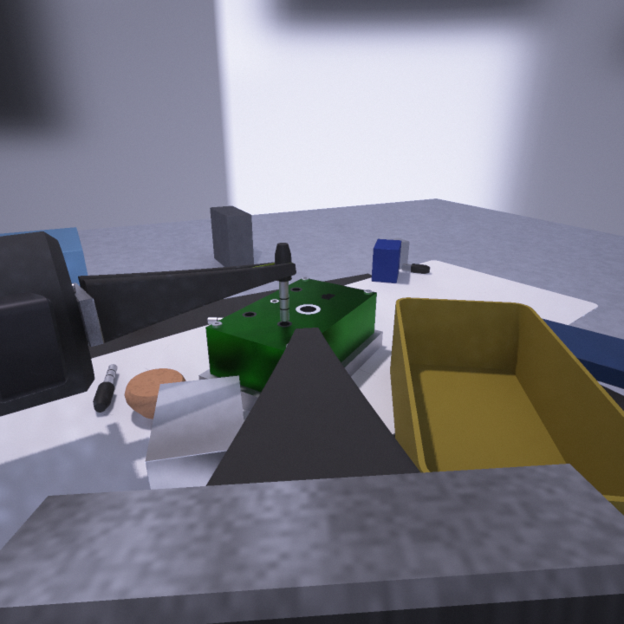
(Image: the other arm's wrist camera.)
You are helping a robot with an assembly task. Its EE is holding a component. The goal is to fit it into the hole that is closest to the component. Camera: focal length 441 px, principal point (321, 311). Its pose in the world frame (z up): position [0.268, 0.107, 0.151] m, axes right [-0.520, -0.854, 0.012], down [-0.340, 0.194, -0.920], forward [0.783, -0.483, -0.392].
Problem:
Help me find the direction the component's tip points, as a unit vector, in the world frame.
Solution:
[-0.01, 0.00, -1.00]

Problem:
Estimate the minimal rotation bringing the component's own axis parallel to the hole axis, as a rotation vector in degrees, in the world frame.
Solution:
[0, -1, 0]

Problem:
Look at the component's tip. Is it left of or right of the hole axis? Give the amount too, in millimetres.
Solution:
0 mm

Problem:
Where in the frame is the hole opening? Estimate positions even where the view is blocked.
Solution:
(284, 323)

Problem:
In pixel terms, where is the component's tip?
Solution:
(284, 320)

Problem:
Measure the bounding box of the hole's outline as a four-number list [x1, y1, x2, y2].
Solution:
[279, 321, 289, 326]

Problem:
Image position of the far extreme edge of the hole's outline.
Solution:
(284, 321)

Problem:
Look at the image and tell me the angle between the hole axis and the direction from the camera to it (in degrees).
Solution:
65.3°

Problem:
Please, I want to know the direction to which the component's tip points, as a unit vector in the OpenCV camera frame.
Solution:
[-0.01, 0.92, 0.38]

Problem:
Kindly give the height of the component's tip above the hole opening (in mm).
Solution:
2 mm

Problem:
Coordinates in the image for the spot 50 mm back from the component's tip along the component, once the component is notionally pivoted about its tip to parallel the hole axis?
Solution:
(283, 249)

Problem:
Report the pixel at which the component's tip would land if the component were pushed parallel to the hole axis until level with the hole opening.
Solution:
(284, 323)
